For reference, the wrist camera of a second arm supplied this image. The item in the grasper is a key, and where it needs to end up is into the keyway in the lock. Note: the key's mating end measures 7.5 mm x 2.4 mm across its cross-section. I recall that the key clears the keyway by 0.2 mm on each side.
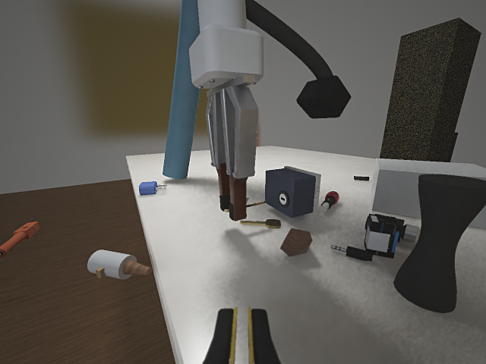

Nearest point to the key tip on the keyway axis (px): [265, 202]

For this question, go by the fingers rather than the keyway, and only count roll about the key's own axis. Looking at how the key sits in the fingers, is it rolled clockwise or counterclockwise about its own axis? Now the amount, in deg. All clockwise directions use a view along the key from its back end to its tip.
Unclear from this view: probably between 14° clockwise and 52° counterclockwise. A closer look or another angle would help.
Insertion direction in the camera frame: [0.89, -0.14, 0.43]
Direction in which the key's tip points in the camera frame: [0.89, -0.16, 0.43]
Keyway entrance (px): [282, 199]
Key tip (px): [264, 201]
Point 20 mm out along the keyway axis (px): [269, 201]
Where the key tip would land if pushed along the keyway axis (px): [281, 198]

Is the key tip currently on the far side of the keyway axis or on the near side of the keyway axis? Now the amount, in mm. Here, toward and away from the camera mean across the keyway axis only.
Far side, 2 mm
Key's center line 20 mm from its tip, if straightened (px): [249, 204]

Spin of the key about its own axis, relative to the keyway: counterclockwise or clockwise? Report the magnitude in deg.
Can't tell exactly from this view: probably between 25° clockwise and 41° counterclockwise. A closer look or another angle would help.
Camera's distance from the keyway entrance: 26.0 cm
